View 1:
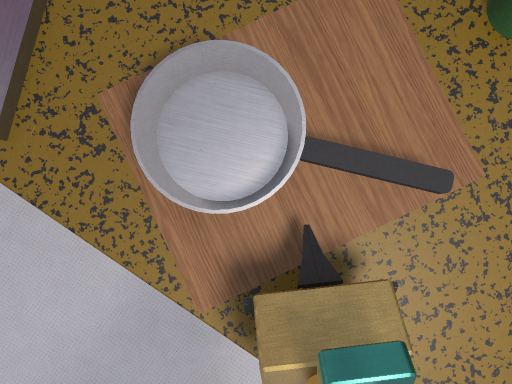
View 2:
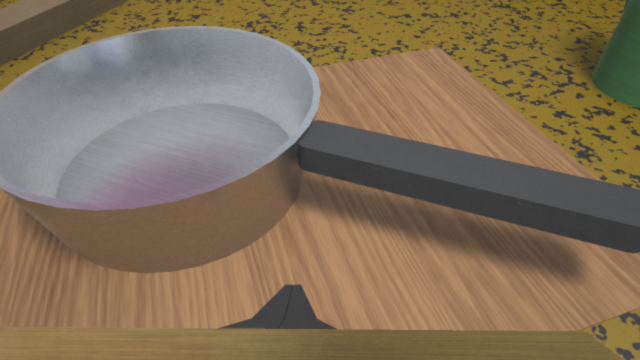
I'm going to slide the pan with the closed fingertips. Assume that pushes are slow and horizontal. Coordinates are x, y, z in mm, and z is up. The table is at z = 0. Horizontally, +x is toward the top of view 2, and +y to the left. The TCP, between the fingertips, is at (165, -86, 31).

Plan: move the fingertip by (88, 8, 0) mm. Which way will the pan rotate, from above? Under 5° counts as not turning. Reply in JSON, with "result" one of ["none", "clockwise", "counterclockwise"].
{"result": "counterclockwise"}

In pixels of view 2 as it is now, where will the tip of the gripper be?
(285, 145)

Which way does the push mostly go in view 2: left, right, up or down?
up

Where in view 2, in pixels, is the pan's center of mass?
(190, 149)

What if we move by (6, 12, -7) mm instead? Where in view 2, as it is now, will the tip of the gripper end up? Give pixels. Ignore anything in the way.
(262, 291)
